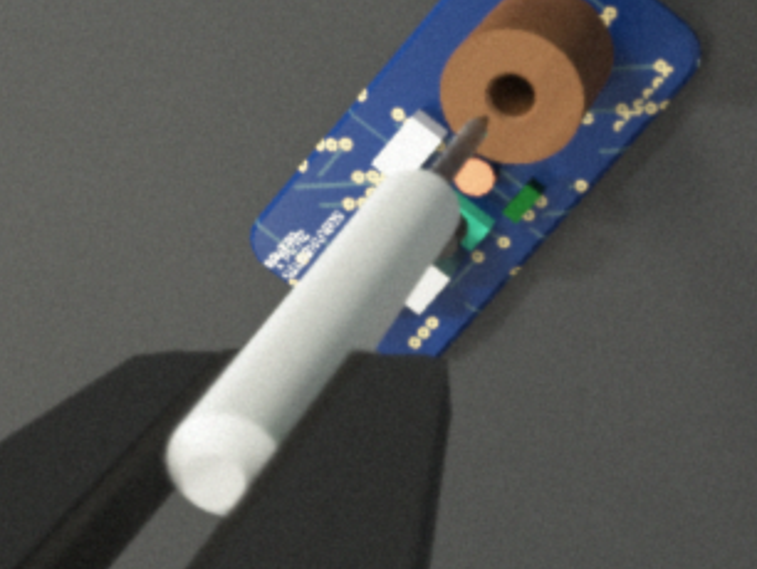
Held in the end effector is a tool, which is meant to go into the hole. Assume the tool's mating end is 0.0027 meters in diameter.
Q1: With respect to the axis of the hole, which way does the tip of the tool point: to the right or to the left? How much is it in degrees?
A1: Left, 0.5 deg
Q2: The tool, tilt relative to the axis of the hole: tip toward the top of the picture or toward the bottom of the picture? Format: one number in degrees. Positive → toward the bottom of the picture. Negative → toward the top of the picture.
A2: -0.2
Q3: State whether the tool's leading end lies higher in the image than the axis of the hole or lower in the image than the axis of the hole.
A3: Higher
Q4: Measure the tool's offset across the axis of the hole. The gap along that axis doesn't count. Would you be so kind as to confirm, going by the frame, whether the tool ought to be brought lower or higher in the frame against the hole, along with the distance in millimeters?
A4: Lower, 1.3 mm
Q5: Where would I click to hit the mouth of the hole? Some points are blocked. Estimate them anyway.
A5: [511, 97]
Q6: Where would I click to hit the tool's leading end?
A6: [486, 115]
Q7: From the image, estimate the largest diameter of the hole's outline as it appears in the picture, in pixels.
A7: 47 px
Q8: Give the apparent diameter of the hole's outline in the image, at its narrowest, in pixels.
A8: 42 px
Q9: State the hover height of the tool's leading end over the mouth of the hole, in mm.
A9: 9.0 mm
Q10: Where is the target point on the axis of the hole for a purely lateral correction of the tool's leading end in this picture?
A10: [489, 126]
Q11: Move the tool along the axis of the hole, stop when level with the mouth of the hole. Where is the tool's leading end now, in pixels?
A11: [508, 87]
